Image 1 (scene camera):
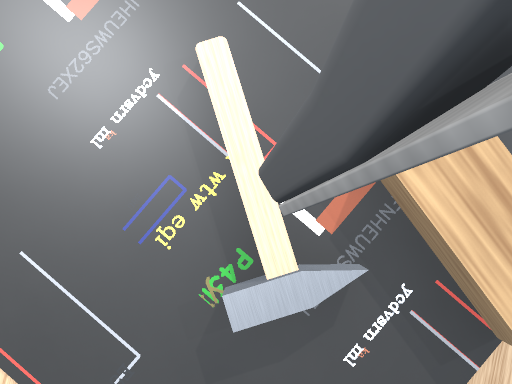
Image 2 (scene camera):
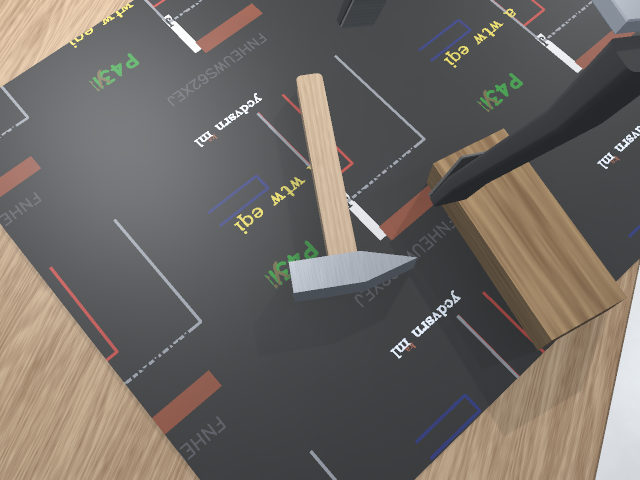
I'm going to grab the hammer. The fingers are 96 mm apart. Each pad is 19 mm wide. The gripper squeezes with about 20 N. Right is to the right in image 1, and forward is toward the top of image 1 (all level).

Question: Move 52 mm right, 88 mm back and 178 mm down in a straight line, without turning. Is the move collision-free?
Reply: Yes
